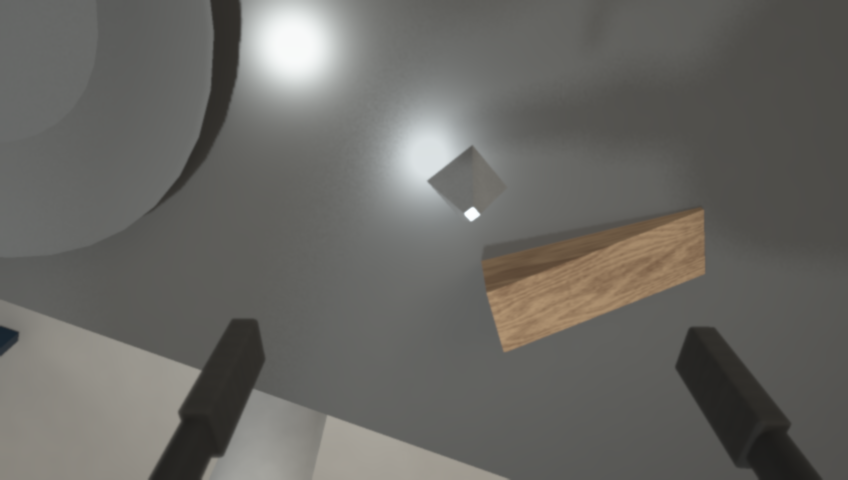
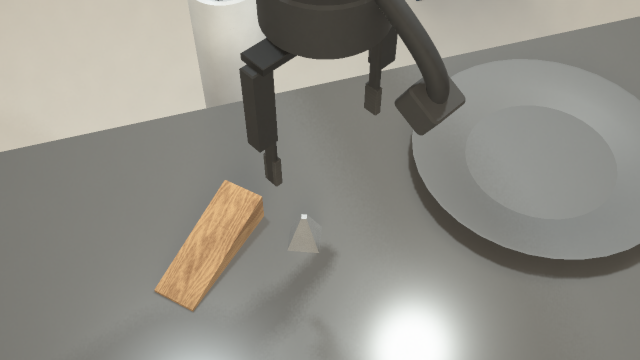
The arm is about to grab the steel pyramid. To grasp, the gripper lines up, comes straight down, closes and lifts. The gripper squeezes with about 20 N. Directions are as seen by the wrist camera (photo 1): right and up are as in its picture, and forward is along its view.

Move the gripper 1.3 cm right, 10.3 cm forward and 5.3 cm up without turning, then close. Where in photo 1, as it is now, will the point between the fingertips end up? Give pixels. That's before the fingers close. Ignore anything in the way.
(476, 174)

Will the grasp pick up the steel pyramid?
No.
